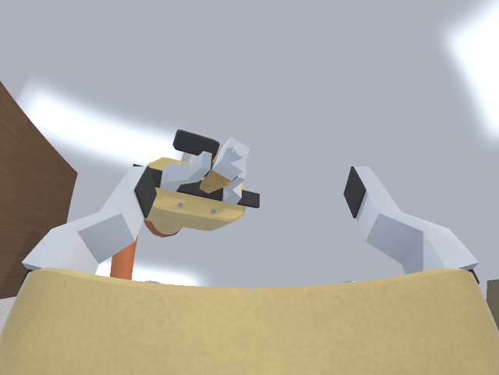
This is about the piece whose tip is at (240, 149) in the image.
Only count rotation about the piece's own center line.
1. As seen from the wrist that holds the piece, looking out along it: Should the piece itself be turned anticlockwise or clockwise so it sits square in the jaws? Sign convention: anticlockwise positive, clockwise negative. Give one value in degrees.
-17
